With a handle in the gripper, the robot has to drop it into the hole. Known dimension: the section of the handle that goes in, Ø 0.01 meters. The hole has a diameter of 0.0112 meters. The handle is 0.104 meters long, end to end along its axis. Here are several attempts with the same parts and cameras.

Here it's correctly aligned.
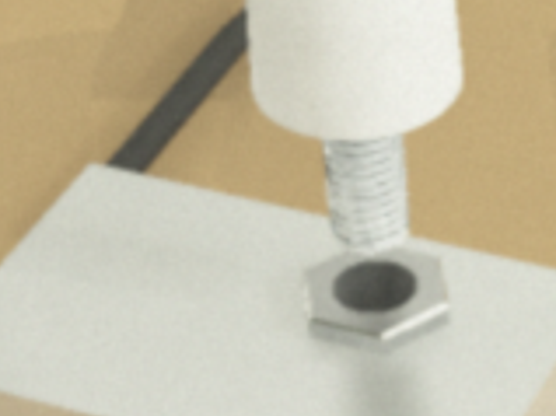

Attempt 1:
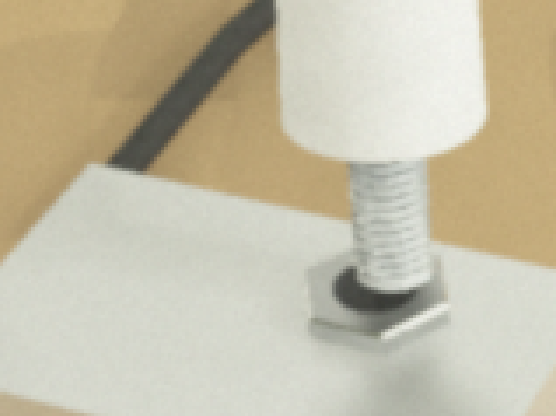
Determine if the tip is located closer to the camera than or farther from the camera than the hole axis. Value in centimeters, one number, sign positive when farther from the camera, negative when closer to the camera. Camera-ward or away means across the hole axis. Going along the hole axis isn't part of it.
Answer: 0.1
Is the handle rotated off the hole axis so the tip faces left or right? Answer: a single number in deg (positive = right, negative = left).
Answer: -0.8
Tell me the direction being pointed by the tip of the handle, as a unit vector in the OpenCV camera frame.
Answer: [0.01, 0.79, 0.61]

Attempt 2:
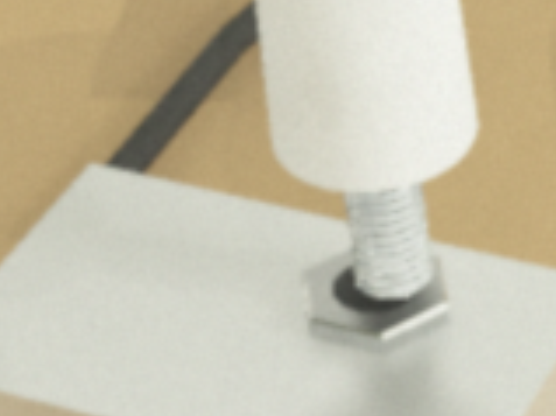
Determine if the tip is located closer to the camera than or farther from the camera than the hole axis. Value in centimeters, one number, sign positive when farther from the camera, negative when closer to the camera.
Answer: 0.1
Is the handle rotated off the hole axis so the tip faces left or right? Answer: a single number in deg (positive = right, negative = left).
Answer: 2.5
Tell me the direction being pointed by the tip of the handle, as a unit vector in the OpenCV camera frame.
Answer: [0.06, 0.70, 0.71]

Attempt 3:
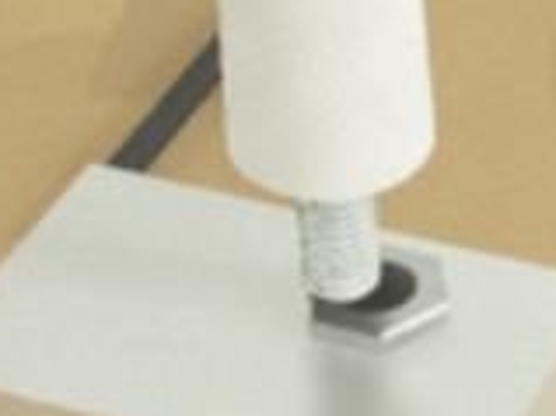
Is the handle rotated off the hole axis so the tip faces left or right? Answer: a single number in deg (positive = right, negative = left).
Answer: -0.9
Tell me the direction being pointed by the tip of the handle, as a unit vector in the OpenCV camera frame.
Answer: [0.00, 0.68, 0.74]

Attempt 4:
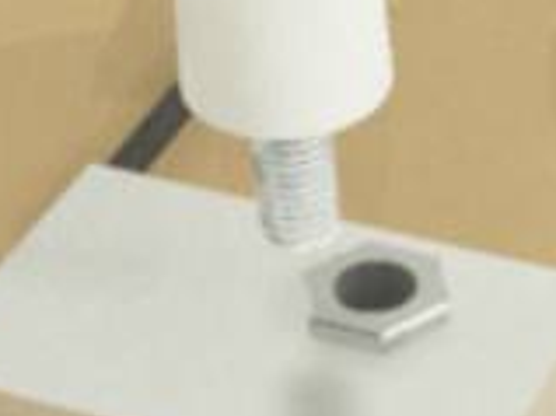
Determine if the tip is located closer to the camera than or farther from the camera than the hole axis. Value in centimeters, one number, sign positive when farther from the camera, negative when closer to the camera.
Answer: 0.0
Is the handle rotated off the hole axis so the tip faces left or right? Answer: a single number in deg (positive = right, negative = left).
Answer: -0.6
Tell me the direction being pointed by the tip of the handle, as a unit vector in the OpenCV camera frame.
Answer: [0.01, 0.71, 0.71]

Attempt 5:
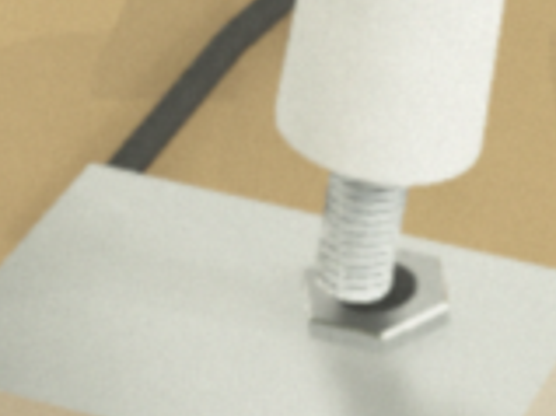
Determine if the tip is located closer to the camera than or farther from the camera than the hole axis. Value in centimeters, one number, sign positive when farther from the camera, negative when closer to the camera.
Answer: -0.3
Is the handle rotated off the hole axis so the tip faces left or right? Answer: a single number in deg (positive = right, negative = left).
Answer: -12.8
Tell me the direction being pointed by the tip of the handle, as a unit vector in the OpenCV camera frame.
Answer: [-0.20, 0.75, 0.63]
